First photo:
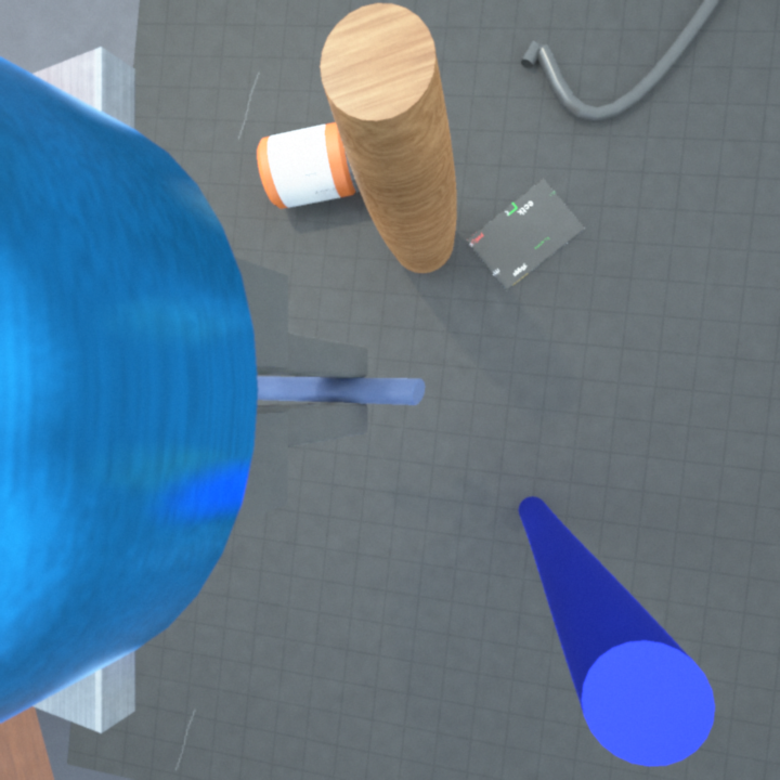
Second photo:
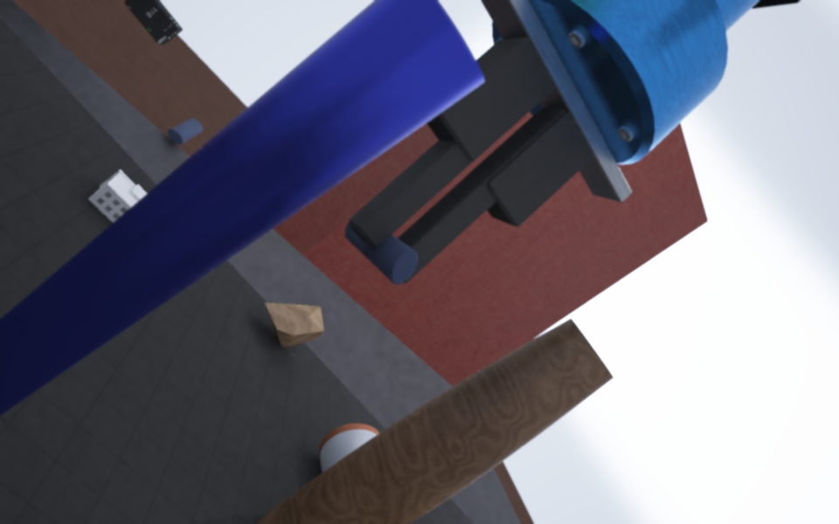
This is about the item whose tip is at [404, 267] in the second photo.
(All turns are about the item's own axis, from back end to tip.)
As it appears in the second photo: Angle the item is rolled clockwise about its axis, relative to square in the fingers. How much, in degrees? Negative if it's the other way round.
-19
